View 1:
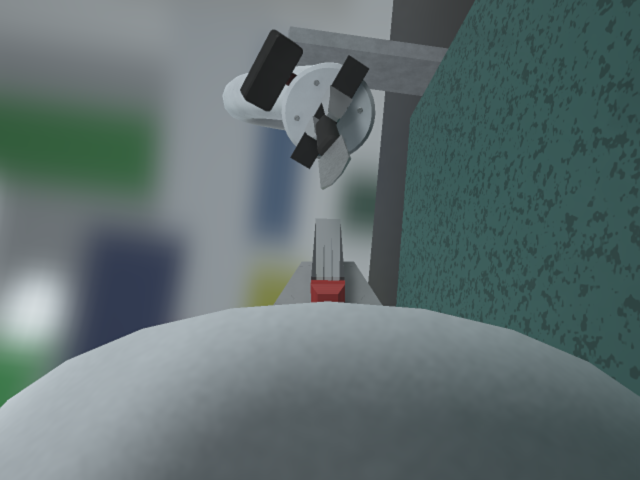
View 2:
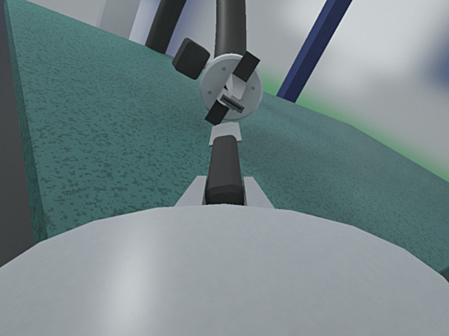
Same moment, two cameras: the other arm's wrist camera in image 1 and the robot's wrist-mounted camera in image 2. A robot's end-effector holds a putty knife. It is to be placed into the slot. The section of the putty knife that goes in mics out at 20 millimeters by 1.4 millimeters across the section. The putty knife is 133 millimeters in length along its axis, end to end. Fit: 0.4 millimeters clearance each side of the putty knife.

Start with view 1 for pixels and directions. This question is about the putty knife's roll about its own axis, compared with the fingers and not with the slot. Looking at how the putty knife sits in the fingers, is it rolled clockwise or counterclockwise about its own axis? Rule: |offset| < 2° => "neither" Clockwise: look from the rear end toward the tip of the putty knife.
Counterclockwise

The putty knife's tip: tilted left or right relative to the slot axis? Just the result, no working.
Right

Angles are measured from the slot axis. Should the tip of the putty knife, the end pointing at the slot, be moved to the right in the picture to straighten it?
No

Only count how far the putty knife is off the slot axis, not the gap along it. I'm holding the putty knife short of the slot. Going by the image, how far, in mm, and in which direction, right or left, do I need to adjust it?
4.2 mm, left

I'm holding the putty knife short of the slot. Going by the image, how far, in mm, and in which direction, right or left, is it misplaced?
4.2 mm, right

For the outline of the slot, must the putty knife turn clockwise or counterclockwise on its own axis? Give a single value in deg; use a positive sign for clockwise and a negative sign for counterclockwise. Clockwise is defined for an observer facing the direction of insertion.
+41

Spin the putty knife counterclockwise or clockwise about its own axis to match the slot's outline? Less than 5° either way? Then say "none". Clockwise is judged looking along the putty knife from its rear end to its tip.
Clockwise

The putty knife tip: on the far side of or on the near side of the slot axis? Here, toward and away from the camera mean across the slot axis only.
Near side

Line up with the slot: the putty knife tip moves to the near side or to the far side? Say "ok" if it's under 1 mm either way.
Far side
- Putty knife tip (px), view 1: [336, 178]
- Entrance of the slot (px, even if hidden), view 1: [327, 257]
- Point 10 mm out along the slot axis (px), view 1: [327, 244]
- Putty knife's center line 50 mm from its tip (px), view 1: [331, 151]
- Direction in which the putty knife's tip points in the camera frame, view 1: [0.04, 0.43, -0.90]
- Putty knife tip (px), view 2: [225, 123]
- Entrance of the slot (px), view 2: [232, 103]
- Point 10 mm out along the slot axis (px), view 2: [232, 106]
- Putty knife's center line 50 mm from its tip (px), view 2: [225, 140]
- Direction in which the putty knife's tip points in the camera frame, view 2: [-0.01, -0.35, 0.94]
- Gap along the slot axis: 69.3 mm
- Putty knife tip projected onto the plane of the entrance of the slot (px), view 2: [225, 104]
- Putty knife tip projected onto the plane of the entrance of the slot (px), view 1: [341, 241]
